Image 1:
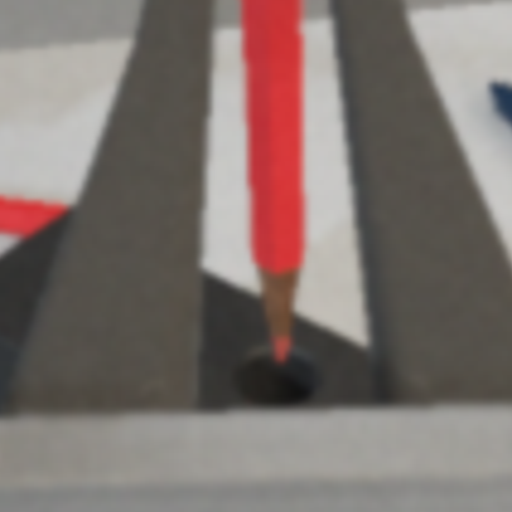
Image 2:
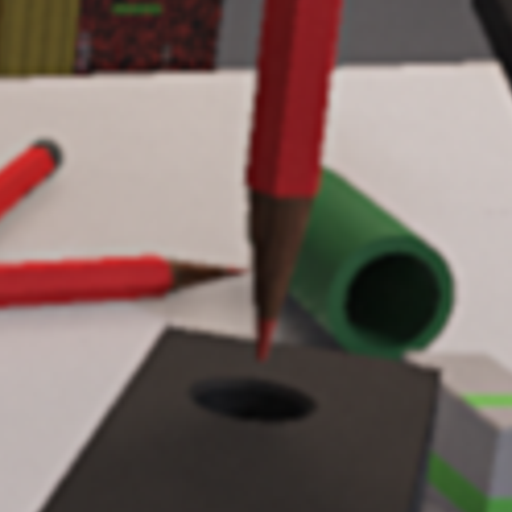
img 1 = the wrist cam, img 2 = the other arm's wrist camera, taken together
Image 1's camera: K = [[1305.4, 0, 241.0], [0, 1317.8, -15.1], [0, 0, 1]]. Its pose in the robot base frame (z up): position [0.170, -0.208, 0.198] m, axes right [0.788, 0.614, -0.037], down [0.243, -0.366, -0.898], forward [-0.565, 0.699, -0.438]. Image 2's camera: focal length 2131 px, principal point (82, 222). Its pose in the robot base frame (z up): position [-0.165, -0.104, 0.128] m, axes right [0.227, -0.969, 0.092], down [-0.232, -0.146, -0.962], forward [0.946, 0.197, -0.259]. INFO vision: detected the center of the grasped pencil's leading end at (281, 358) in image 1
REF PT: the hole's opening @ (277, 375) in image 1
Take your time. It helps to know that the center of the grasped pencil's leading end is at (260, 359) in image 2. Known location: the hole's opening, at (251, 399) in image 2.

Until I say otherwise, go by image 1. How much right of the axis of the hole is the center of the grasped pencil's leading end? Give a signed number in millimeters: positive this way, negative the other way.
1

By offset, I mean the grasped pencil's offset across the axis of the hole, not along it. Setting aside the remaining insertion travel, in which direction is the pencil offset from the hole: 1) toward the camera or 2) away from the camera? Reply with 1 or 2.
1

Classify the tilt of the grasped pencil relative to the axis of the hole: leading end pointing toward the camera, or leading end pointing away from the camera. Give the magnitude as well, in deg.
0 degrees
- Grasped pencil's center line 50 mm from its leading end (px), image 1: (274, 90)
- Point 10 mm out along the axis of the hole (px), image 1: (275, 327)
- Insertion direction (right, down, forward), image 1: [0.04, 0.90, 0.44]
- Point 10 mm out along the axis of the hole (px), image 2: (261, 317)
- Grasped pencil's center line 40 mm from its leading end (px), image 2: (300, 19)
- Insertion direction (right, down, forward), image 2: [-0.09, 0.96, 0.26]
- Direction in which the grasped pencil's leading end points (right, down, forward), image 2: [-0.09, 0.96, 0.26]
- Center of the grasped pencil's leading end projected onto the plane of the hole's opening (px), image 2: (256, 396)
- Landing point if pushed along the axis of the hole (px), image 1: (281, 380)

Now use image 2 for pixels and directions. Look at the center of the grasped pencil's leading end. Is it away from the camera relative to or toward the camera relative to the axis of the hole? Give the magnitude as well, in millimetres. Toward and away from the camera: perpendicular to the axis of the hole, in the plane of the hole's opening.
Away, 1 mm
